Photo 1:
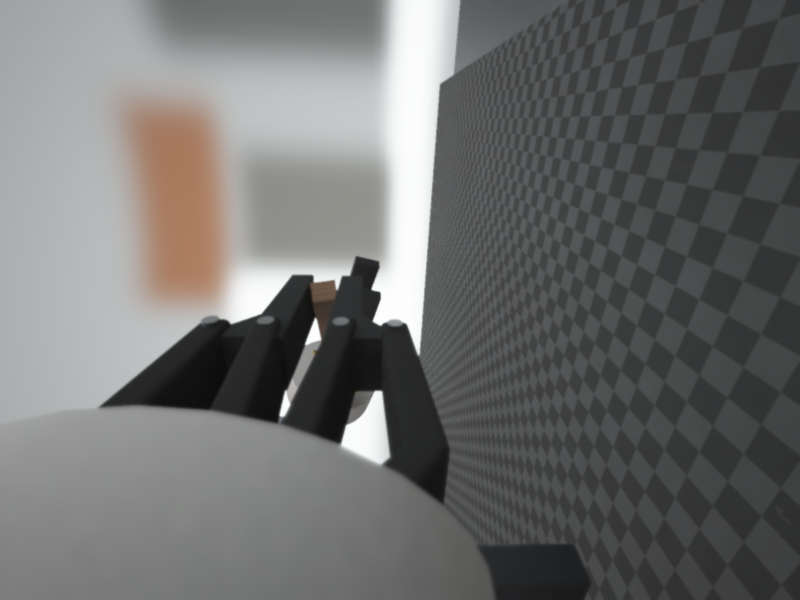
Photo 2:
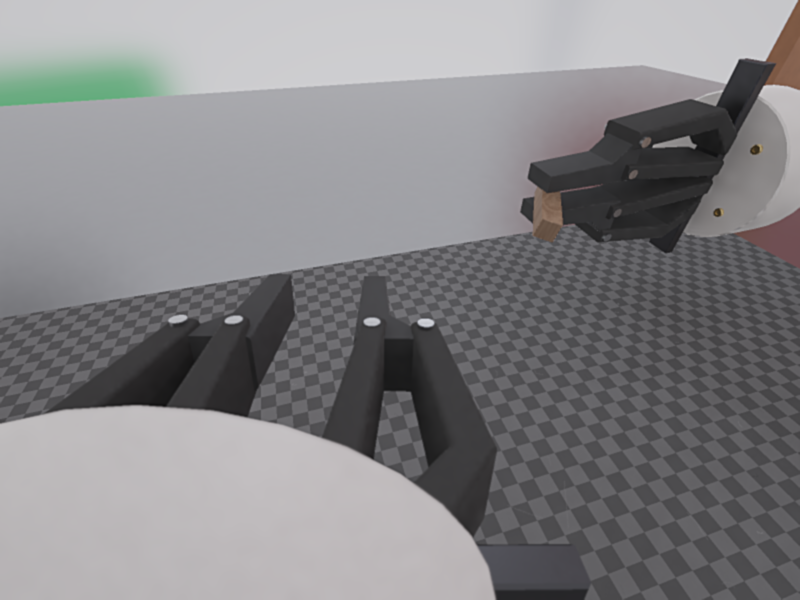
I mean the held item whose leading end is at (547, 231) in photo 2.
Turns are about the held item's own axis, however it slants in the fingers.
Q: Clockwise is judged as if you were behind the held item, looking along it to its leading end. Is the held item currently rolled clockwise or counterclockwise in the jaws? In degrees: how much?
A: 13 degrees counterclockwise
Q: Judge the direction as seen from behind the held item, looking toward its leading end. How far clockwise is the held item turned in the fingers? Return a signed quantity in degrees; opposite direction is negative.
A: -13
